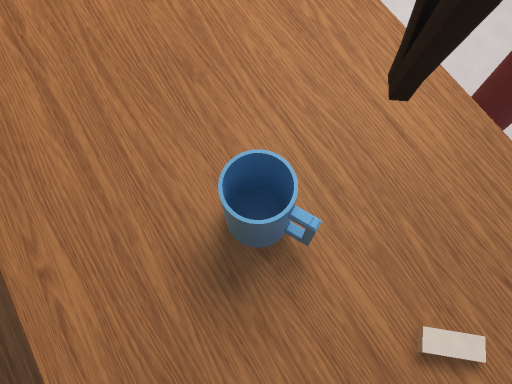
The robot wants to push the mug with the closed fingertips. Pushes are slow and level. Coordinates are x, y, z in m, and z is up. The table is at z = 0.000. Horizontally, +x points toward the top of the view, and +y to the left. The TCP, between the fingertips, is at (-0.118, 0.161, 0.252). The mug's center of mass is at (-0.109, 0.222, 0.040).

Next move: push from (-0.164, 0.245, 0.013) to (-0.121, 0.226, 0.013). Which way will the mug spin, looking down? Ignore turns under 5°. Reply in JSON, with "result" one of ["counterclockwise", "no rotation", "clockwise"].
{"result": "no rotation"}
